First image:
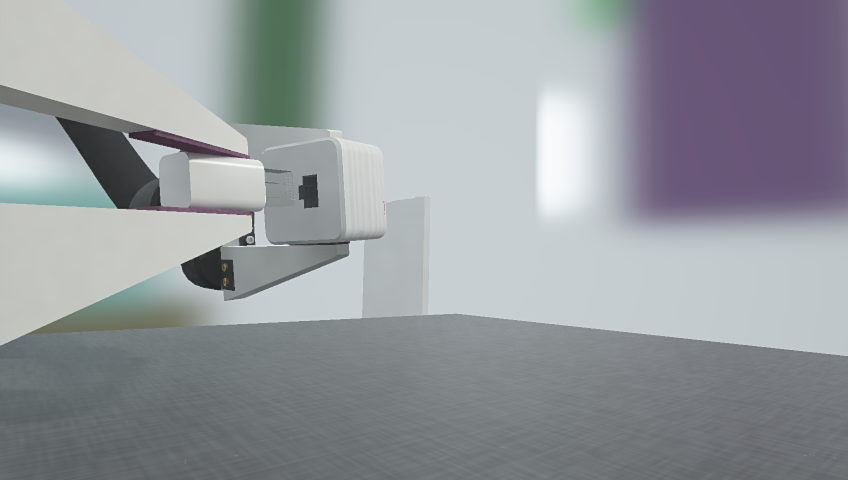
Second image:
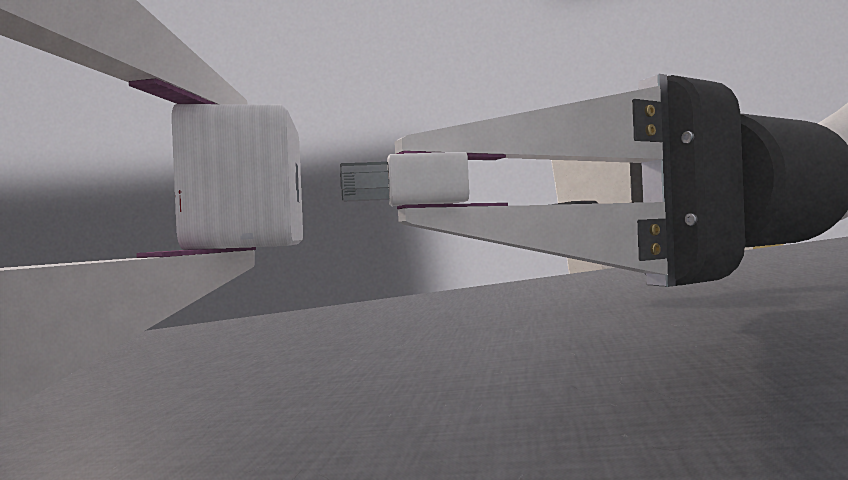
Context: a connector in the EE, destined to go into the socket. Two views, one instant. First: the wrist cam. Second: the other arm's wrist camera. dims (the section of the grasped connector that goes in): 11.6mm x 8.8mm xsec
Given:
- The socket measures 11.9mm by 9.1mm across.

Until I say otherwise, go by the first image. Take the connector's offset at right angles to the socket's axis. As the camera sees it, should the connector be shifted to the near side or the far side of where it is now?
the far side
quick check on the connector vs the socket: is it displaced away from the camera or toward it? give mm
toward the camera, 1.8 mm
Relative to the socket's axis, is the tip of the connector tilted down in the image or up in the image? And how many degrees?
0°
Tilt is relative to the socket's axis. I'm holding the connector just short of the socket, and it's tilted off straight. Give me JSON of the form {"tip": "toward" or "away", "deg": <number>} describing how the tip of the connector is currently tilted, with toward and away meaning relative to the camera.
{"tip": "toward", "deg": 4}
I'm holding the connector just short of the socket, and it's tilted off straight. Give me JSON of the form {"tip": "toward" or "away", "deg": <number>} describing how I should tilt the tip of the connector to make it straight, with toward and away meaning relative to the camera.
{"tip": "away", "deg": 4}
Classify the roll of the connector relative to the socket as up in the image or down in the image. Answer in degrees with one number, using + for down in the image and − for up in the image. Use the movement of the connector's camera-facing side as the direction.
0
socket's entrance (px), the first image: (310, 191)
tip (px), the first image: (287, 189)
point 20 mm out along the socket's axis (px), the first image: (269, 189)
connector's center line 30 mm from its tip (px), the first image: (206, 184)
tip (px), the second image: (341, 183)
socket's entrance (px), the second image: (297, 183)
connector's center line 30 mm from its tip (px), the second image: (435, 179)
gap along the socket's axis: 0.0136 m
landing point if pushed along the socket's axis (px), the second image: (298, 183)
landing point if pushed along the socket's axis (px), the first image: (314, 191)
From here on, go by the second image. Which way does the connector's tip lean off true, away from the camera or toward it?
Away
